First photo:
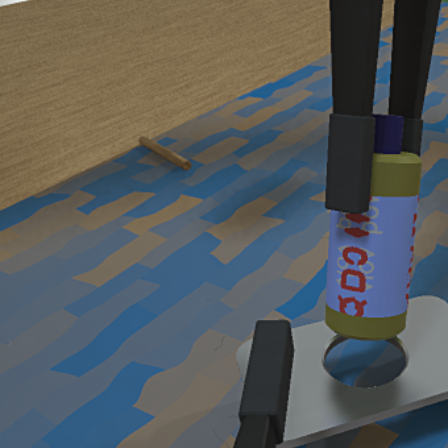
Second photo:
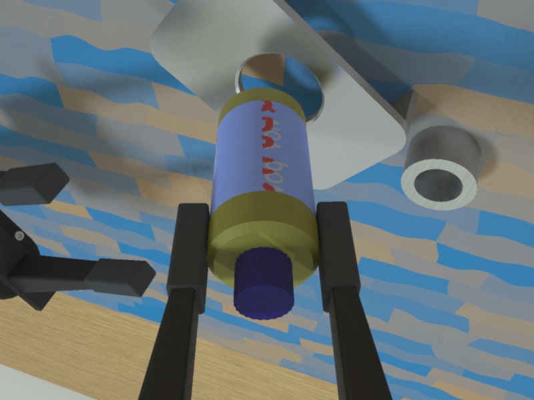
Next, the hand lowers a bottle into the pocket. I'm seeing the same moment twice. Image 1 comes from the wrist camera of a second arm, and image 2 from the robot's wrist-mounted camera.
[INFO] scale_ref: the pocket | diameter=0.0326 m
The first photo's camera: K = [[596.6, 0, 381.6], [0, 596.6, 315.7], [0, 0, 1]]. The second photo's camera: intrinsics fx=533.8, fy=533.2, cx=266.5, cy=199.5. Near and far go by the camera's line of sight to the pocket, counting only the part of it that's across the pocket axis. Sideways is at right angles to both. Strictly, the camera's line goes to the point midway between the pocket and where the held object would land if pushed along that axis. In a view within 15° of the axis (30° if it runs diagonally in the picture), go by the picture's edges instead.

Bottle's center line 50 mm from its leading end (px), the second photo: [263, 226]

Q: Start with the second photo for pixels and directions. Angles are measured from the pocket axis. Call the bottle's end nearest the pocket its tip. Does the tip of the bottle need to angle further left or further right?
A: Further right
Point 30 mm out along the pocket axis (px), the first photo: [365, 295]
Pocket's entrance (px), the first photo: [365, 355]
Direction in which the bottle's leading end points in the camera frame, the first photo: [-0.08, 0.94, 0.33]
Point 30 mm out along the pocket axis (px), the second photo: [250, 148]
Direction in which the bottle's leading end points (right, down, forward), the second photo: [-0.01, -0.70, 0.71]
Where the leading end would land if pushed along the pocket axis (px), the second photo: [276, 93]

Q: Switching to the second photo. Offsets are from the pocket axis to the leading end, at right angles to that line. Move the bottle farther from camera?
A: No

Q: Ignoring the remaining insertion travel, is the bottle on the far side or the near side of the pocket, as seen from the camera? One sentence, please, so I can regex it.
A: It is on the far side.
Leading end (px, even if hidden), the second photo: [261, 121]

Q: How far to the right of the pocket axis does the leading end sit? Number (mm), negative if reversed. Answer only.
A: -0.8

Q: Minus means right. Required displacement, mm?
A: -0.8 mm
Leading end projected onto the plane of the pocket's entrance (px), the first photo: [364, 358]
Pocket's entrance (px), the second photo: [278, 93]
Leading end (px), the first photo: [364, 327]
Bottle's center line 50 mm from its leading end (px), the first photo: [375, 193]

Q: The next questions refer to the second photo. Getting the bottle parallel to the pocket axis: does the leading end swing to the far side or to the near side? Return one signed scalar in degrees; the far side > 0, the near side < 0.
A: -12.7

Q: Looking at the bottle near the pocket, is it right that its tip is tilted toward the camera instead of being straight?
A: No
